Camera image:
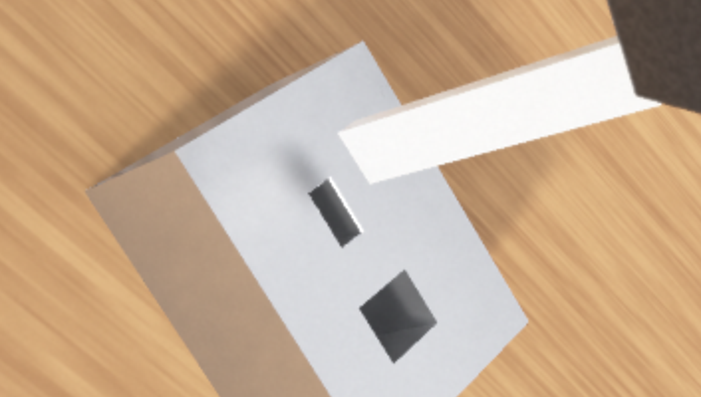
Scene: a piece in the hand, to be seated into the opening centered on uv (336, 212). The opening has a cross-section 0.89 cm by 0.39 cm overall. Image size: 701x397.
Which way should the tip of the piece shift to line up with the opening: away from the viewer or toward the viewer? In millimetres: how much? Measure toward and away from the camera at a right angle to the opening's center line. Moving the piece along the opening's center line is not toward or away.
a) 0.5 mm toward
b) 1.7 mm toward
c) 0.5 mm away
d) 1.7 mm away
b

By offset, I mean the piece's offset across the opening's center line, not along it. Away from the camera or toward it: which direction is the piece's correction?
Toward the camera.

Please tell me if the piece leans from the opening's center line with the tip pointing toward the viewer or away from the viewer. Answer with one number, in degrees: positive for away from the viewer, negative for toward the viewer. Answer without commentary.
-1

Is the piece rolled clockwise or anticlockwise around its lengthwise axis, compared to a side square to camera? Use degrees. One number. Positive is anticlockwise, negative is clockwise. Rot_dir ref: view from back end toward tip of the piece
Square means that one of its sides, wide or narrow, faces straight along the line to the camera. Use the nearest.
19

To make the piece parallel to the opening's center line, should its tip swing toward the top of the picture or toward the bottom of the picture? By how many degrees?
down, 2°

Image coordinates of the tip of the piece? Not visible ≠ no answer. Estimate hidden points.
(360, 152)

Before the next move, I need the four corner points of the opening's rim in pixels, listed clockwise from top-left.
(308, 192), (329, 178), (362, 232), (342, 247)

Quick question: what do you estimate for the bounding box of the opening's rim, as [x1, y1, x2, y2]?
[308, 178, 362, 247]

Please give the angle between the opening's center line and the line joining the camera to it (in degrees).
34°

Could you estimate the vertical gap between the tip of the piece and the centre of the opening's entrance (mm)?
7.1 mm

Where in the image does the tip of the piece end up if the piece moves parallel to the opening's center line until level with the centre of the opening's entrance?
(330, 163)
